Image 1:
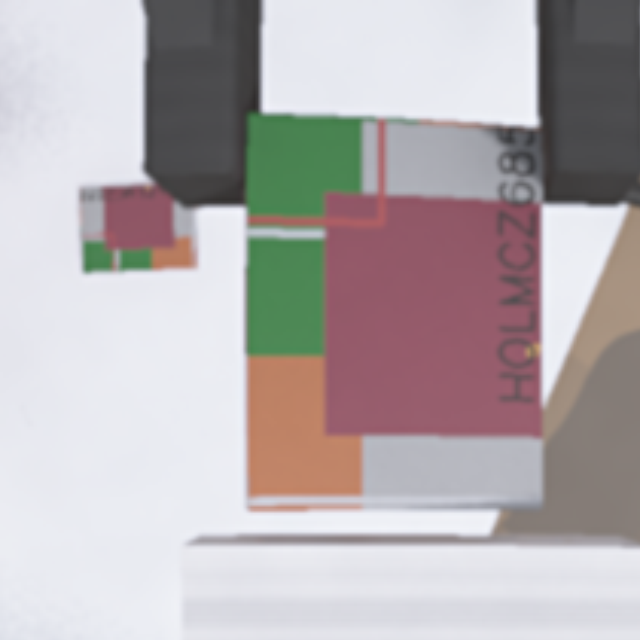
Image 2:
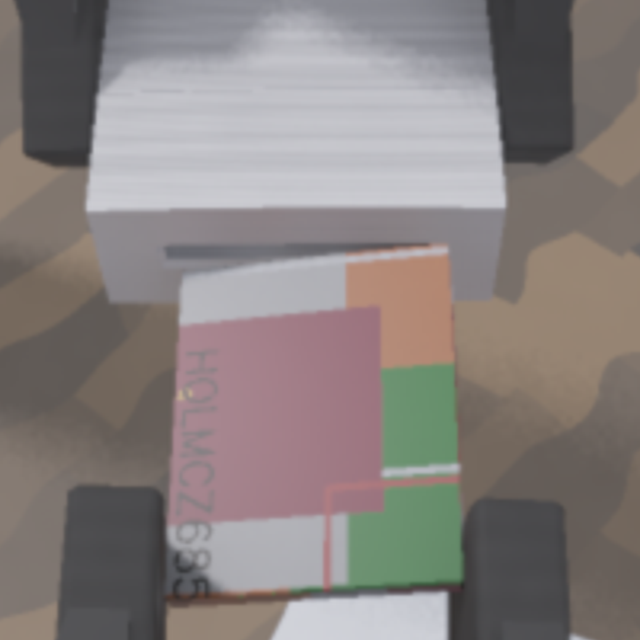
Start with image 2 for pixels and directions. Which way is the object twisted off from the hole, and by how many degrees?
Counterclockwise, 10°

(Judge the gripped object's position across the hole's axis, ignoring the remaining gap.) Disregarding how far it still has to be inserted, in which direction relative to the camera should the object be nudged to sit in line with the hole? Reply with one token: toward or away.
away

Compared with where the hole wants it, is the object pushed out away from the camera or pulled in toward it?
Pulled in

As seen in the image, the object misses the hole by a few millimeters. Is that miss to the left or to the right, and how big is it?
To the right, 1.6 mm

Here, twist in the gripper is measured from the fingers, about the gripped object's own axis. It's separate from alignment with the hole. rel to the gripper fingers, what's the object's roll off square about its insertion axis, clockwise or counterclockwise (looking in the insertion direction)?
counterclockwise

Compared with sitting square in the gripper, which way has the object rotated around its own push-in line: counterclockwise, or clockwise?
It has rotated counterclockwise, by 14 degrees.
